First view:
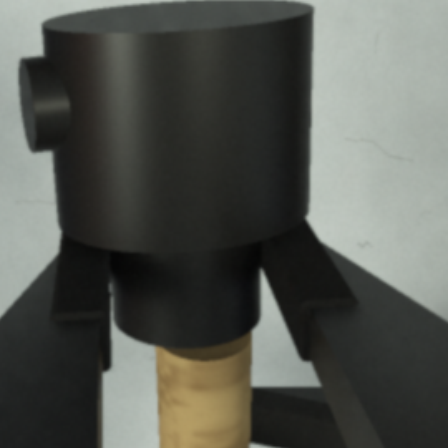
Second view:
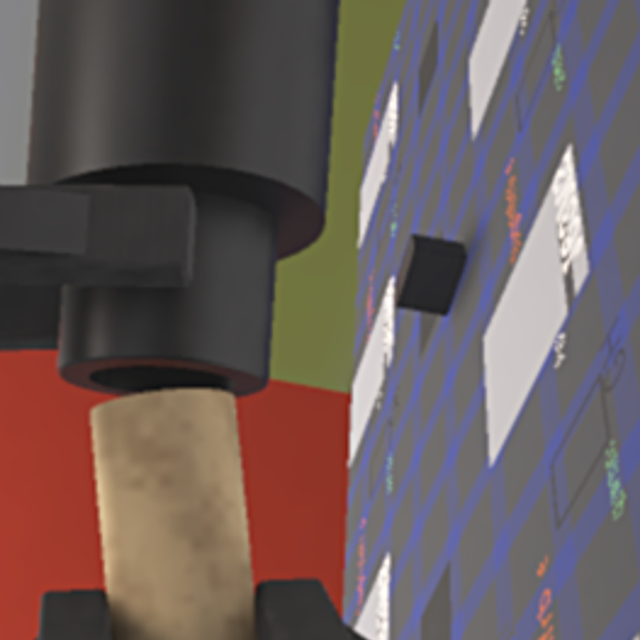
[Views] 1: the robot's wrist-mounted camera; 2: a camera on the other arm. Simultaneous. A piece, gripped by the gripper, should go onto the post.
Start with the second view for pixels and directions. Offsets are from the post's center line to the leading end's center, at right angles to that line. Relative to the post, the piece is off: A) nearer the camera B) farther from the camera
B
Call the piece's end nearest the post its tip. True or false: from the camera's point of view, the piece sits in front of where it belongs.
False
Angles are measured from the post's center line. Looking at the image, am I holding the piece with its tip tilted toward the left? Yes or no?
Yes
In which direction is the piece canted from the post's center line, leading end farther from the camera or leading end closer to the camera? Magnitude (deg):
farther, 1 deg
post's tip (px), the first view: (203, 331)
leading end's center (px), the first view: (186, 315)
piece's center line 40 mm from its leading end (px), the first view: (178, 59)
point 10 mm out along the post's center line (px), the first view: (202, 277)
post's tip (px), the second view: (162, 406)
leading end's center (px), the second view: (162, 381)
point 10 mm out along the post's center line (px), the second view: (153, 314)
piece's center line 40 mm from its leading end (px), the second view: (186, 20)
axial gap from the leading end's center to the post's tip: 3.2 mm
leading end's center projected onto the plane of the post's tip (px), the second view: (164, 410)
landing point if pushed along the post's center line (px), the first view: (186, 332)
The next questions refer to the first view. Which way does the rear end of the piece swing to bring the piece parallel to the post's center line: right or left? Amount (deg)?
right, 1 deg
